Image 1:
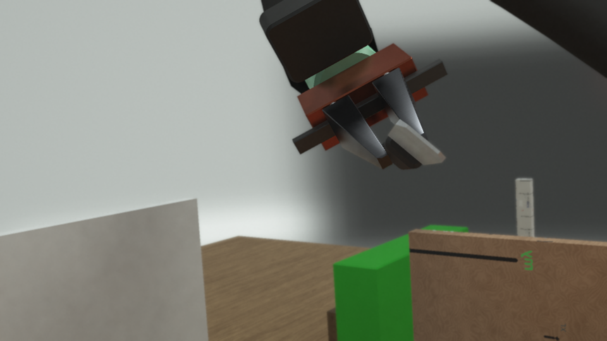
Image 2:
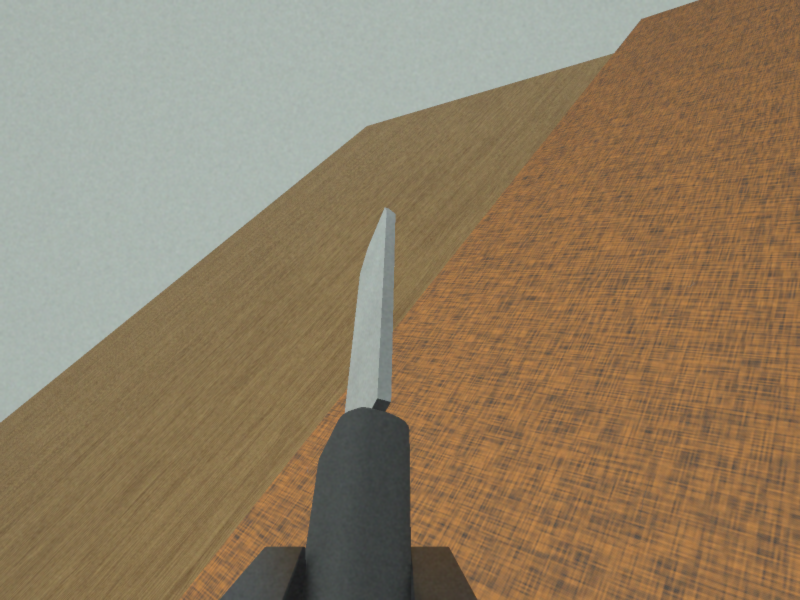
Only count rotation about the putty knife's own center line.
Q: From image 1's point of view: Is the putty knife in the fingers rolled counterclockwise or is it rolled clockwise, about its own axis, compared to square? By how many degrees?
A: counterclockwise, 21°
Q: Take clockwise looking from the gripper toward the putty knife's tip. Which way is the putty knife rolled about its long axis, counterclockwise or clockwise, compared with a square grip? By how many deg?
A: clockwise, 21°
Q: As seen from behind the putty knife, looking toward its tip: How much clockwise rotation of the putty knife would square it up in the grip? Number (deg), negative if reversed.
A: -21
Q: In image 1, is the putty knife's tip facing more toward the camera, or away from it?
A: toward
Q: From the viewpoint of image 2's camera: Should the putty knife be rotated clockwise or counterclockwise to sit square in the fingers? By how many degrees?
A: counterclockwise, 21°
